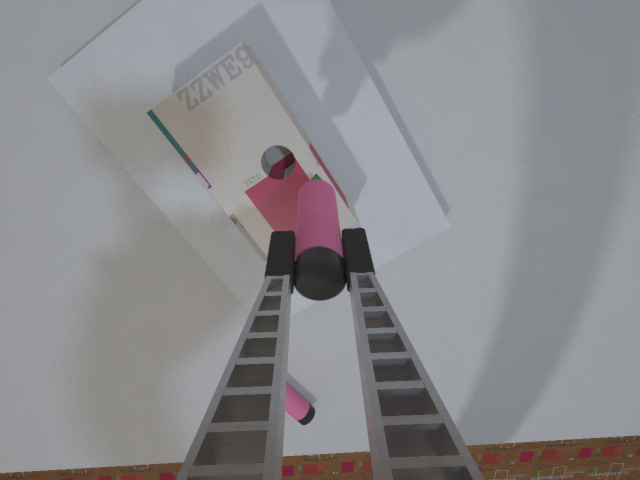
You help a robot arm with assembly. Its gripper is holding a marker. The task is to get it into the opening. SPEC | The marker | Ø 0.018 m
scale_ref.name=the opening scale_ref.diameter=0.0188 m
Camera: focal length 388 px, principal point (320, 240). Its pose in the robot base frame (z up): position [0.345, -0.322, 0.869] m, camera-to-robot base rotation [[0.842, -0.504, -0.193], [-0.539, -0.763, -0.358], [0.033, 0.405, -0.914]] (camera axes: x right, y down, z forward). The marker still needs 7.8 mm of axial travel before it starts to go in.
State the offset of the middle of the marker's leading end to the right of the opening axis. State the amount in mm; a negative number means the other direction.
20.2
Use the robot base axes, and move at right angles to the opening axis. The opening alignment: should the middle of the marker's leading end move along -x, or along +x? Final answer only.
-x
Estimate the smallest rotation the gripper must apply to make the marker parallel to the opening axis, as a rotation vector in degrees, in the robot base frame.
[-7, 5, 0]
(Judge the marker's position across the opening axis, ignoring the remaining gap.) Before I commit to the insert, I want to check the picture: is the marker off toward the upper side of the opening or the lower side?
It's off toward the lower side in the picture.
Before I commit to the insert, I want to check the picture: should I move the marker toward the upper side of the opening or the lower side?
Move it toward the upper side in the picture.
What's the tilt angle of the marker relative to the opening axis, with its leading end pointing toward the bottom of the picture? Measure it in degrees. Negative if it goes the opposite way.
-8
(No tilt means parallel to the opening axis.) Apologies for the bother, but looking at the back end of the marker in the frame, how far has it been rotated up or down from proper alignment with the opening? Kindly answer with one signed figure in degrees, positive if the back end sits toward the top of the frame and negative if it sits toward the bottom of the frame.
-8°
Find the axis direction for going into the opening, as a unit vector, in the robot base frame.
[0.00, 0.00, -1.00]
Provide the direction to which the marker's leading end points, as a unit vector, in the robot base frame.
[0.09, 0.12, -0.99]
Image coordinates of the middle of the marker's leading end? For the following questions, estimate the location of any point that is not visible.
(316, 175)
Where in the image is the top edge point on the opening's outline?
(277, 145)
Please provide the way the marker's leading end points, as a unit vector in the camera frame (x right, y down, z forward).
[-0.02, -0.54, 0.84]
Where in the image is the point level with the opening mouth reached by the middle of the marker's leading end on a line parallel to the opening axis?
(315, 172)
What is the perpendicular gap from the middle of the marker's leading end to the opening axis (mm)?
20.9
